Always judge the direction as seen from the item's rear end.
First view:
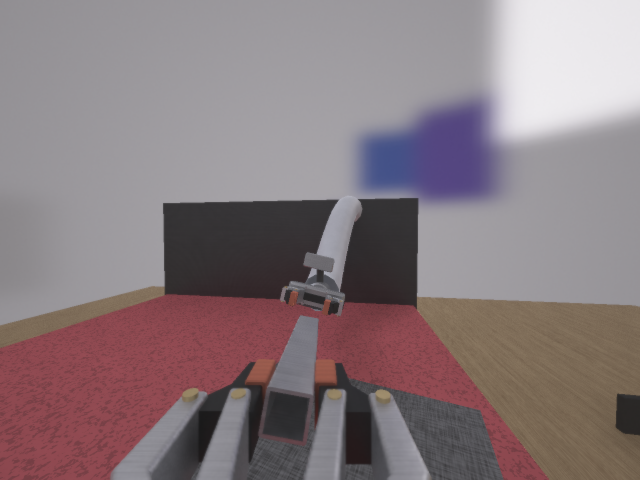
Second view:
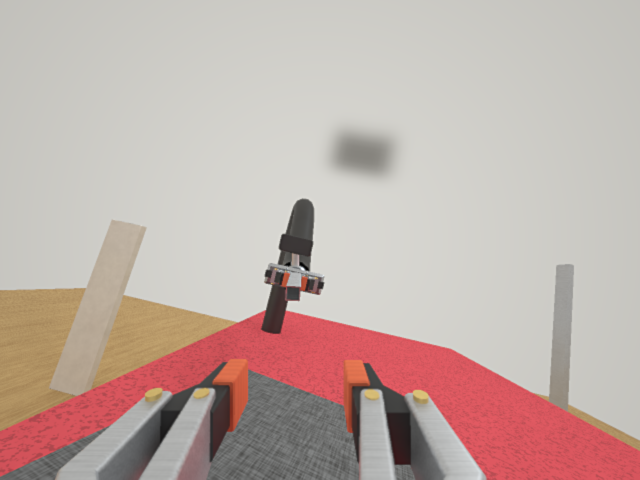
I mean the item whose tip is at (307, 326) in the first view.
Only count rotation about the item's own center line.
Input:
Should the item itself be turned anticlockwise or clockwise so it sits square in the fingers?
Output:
Anticlockwise

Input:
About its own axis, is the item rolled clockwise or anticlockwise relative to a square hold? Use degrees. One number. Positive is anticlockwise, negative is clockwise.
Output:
-9.6
